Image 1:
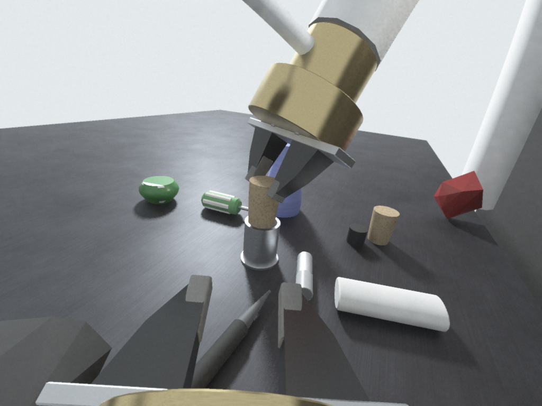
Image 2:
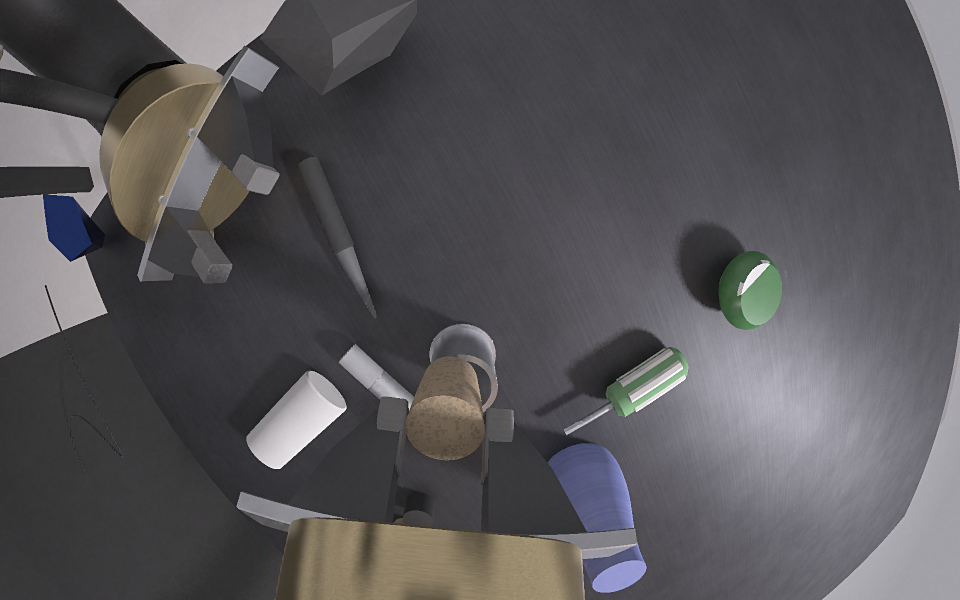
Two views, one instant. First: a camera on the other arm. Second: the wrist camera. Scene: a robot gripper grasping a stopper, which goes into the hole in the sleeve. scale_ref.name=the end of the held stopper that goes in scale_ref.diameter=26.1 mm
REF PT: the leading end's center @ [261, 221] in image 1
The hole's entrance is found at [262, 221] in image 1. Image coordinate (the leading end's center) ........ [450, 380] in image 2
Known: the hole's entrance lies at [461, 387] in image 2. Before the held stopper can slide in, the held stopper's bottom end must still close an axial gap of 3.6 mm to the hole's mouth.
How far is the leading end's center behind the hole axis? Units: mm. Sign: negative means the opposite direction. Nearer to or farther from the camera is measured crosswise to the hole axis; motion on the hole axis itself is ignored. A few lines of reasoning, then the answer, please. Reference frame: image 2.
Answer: Image 2: leading end at [450, 380], hole at [461, 387]
Image 1: leading end at [261, 221], hole at [262, 221]
Let g be the gap along the axis, d the offset away from image 2's camera, and s the offset to the right in image 2
s ≈ -5.2 mm
In image 2 it looks -3.0 mm out along the axis: 0.45 g + 0.89 d + 0.03 s = -3.0
In image 1 it looks -0.3 mm out along the axis: 0.88 g + 0.27 d + 0.39 s = -0.3
Solving: g = 3.5 mm, d = -5.0 mm
So: -5.0

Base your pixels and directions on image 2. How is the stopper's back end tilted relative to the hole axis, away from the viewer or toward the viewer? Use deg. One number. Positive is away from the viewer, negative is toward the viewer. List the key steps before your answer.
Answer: Leading end at [450, 380]
30 mm back along its center line: [446, 417]
If it were straight, that would be at [447, 415]
The difference has a component of 1.5 px away from the viewer
At about 2.3 px/mm, that's 1.5 / 2.3 = 0.7 mm
Its back end leans asin(0.7 / 30) = 1° that way, so its leading end points toward the viewer
So: 1
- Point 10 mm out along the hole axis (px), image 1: [263, 211]
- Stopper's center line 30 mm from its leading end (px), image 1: [265, 190]
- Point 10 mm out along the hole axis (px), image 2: [461, 398]
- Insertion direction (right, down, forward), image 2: [-0.03, -0.23, 0.97]
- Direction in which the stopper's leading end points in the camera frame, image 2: [-0.02, -0.25, 0.97]
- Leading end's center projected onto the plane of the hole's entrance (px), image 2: [450, 377]
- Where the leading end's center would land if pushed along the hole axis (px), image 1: [261, 225]
